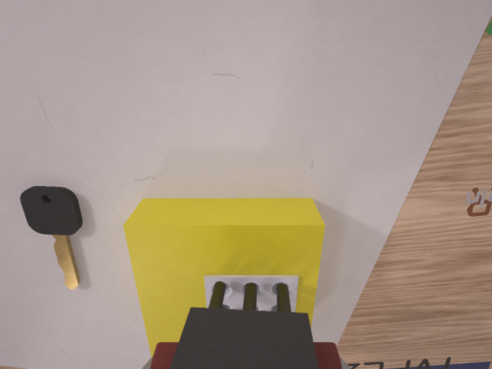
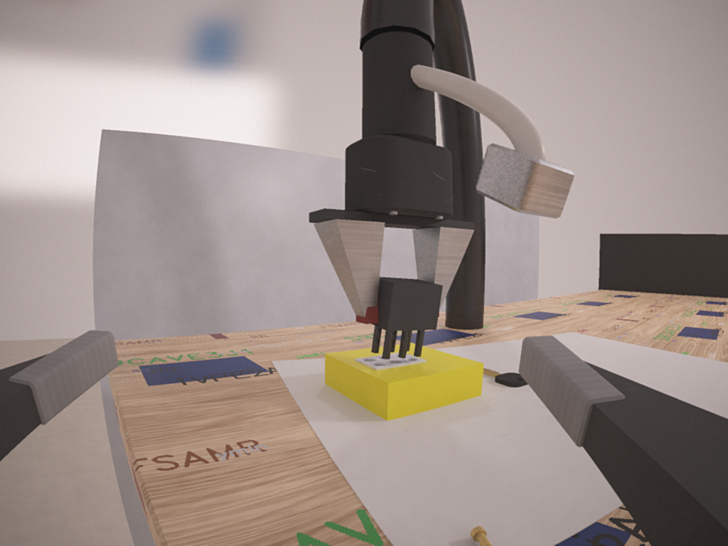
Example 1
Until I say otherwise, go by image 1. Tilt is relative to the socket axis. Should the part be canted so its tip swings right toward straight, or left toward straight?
Left
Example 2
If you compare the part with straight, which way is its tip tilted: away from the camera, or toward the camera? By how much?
Away from the camera, 6 degrees
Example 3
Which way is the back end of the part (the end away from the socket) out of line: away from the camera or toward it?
Toward it
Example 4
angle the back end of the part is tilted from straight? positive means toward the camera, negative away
+6°
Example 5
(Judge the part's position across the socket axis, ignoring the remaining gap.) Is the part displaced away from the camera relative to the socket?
No
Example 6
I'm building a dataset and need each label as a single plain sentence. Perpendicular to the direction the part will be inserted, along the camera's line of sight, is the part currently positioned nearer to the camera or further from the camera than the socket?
It is positioned nearer to the camera.
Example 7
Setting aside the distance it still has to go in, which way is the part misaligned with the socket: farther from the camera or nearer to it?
Nearer
